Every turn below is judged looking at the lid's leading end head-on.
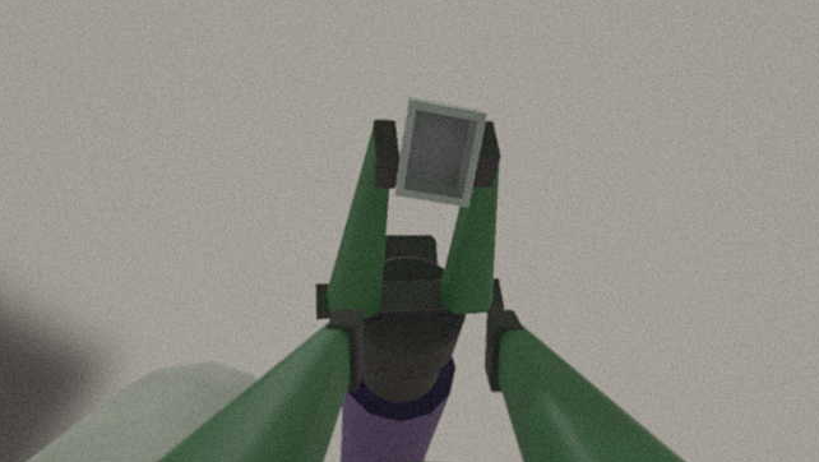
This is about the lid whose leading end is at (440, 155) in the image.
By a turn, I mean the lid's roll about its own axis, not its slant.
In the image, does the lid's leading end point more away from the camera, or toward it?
toward
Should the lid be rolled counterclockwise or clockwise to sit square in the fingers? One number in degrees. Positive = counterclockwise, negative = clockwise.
9
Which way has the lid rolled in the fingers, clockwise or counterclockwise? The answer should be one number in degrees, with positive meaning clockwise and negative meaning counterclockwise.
9
